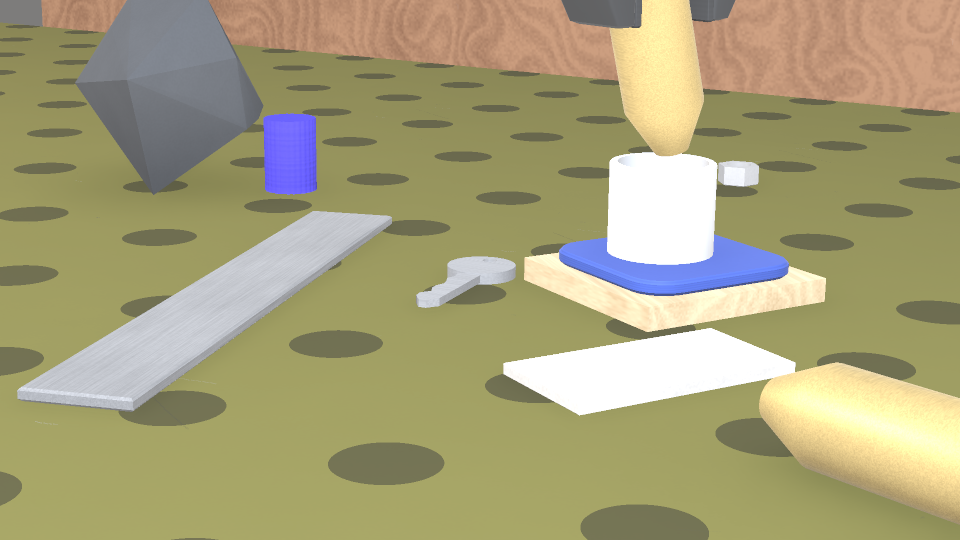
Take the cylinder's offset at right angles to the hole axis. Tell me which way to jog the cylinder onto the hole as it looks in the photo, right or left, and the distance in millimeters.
Left, 2.0 millimeters

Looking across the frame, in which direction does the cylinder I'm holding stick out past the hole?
To the right.

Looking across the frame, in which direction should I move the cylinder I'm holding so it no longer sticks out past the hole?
To the left.

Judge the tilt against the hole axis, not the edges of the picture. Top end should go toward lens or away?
away

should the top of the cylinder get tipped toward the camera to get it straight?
no

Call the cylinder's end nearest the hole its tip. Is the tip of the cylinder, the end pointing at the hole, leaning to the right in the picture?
Yes

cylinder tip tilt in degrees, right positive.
11

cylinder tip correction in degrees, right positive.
-11
